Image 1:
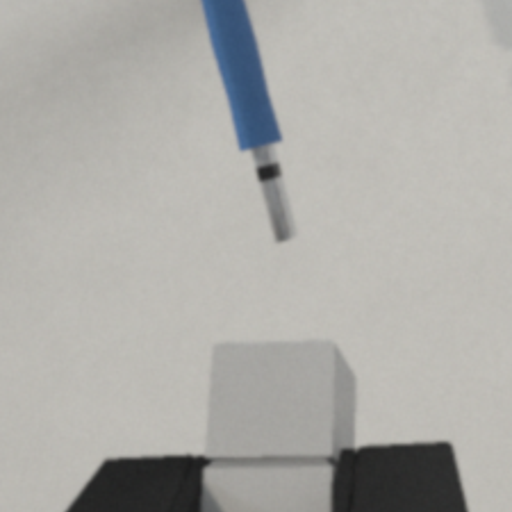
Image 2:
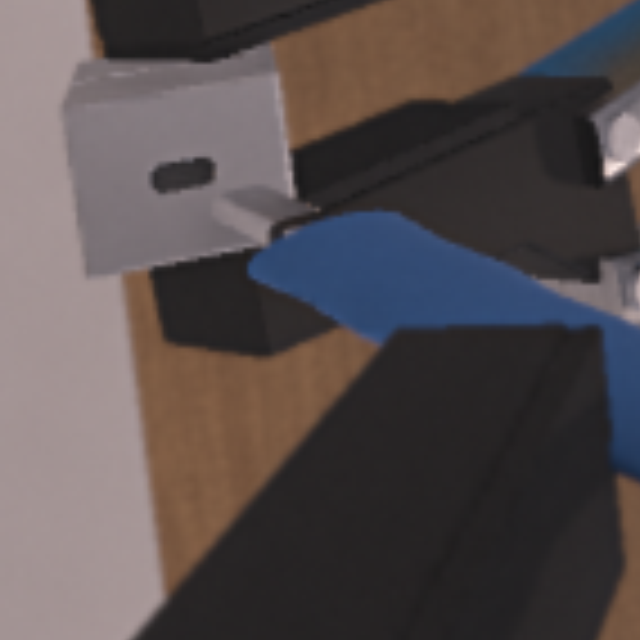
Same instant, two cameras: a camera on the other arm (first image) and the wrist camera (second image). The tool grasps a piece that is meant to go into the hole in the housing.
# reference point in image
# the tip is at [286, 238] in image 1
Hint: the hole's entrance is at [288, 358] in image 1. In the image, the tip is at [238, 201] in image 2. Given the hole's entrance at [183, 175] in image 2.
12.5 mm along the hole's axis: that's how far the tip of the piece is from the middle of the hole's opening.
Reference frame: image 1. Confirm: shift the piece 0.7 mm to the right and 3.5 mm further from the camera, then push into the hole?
Not yet. Tilt the piece's tail end 17° to the right and 27° further from the camera, pivoting on its tip. Turn it 6° anticlockwise, as seen from its tail end. Then make that move, and guide it straight in.
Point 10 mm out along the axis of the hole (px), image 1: [292, 271]
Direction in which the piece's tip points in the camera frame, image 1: [0.25, 0.97, 0.08]
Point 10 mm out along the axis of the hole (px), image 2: [182, 205]
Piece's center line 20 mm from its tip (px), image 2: [419, 290]
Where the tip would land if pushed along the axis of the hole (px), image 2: [235, 165]
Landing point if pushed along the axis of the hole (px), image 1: [281, 350]
